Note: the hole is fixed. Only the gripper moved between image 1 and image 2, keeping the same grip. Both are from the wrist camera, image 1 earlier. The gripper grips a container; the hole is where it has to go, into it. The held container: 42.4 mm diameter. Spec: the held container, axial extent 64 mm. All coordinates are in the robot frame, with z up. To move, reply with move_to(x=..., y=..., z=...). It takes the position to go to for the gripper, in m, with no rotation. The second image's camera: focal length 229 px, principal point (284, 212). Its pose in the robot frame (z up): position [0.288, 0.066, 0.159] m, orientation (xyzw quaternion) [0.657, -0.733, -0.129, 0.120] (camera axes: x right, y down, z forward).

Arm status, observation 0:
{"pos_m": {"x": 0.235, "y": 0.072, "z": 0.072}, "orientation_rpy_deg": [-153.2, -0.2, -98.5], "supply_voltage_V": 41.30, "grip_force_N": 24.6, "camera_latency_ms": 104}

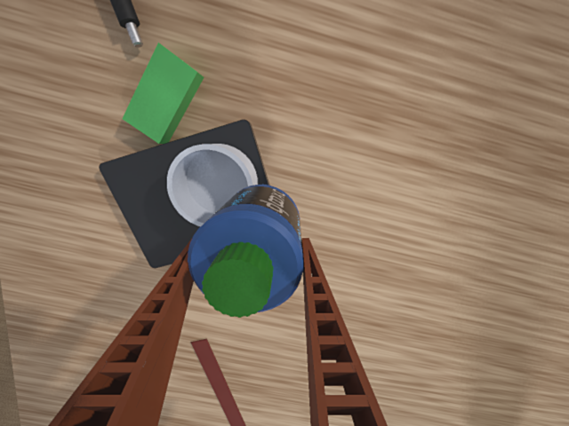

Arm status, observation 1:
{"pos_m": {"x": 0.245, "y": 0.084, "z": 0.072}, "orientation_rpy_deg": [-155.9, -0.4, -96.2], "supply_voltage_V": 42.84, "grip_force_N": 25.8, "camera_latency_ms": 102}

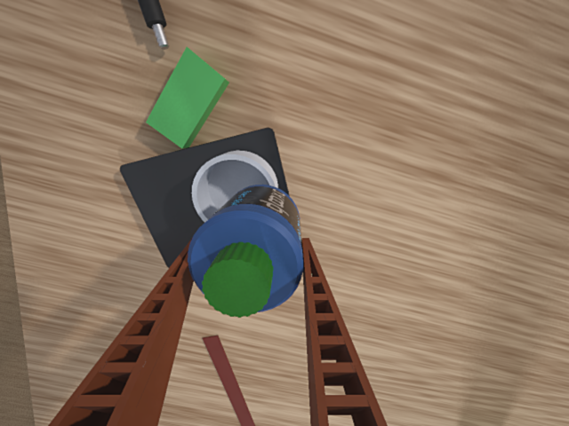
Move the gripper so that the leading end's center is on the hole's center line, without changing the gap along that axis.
move_to(x=0.258, y=0.099, z=0.072)
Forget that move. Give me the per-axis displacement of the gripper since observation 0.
{"x": 0.010, "y": 0.012, "z": 0.000}
